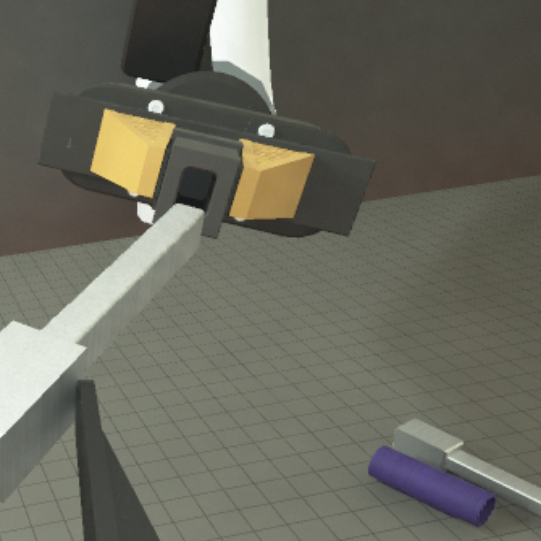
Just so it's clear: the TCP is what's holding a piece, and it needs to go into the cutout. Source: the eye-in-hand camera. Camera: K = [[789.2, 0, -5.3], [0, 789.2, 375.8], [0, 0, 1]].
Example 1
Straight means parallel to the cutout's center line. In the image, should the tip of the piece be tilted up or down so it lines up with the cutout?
down
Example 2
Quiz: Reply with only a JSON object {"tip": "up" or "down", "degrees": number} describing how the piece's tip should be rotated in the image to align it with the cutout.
{"tip": "down", "degrees": 15}
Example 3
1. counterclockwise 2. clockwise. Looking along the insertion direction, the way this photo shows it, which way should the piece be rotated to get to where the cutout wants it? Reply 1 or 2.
2
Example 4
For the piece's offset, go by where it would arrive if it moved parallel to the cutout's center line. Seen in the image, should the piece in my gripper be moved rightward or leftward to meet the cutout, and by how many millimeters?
Rightward, 1 mm
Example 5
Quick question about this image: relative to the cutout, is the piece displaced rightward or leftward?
It's displaced leftward.
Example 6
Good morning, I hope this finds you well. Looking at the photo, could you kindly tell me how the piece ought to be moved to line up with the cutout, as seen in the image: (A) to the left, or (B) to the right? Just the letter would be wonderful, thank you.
B
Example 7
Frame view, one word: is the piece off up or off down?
down
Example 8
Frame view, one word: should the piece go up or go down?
up
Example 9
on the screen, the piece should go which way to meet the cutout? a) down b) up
b
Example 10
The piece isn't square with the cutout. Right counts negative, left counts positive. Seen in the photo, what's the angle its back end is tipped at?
20°
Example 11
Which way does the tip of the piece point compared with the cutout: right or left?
Right
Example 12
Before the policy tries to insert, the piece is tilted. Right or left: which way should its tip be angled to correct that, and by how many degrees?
Left, 20 degrees
